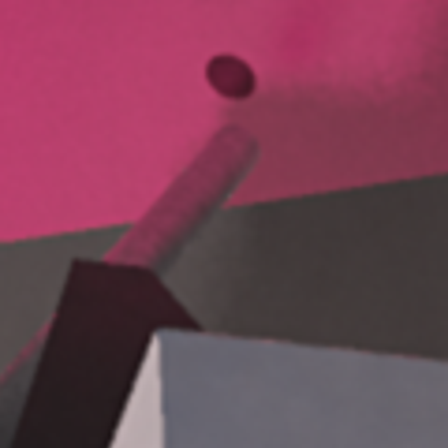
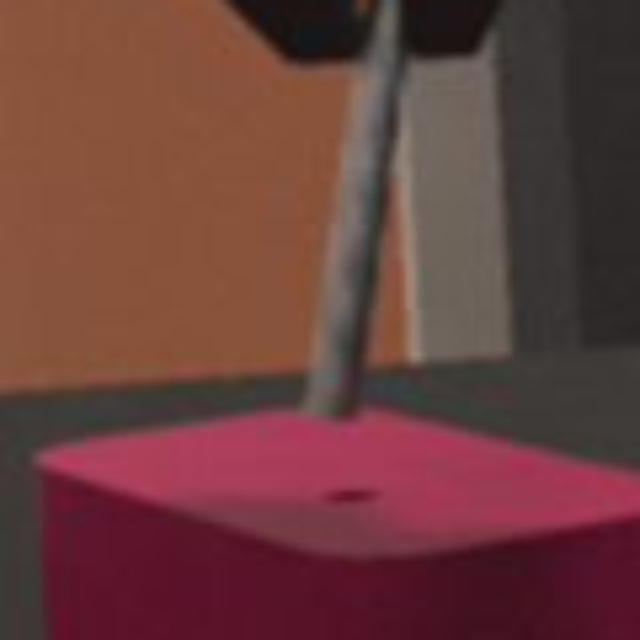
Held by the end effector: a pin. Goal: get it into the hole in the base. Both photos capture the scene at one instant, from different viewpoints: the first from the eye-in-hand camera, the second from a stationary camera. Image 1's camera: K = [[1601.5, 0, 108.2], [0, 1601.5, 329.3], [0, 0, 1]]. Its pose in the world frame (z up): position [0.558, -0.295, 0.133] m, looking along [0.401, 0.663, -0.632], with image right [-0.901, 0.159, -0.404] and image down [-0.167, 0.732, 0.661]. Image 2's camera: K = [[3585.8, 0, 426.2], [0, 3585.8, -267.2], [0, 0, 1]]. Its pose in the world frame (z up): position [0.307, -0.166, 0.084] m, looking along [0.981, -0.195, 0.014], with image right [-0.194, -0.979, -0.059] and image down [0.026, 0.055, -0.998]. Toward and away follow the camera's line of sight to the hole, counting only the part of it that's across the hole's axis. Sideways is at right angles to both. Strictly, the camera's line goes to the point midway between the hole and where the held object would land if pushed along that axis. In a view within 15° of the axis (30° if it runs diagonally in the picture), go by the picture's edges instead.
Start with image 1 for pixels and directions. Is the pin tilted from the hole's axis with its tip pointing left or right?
right
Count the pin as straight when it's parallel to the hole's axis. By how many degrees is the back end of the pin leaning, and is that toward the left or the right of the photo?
5.3°, toward the left.
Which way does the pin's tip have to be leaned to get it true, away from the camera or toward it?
Toward
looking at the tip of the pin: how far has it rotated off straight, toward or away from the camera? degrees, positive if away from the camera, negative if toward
+10.5°
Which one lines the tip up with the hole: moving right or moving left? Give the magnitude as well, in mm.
left, 4 mm
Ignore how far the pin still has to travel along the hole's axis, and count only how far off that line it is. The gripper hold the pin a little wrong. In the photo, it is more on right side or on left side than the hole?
Right side
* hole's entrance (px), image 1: (230, 77)
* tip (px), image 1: (236, 148)
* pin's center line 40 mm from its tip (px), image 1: (23, 399)
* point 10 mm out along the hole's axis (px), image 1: (188, 143)
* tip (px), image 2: (331, 416)
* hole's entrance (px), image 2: (352, 495)
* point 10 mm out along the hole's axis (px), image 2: (345, 378)
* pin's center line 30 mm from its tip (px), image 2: (382, 63)
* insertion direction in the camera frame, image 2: [0.06, 1.00, -0.01]
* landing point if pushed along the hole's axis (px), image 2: (336, 504)
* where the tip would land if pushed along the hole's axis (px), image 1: (265, 99)
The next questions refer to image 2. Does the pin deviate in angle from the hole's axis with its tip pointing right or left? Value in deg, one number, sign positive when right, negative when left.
-11.7
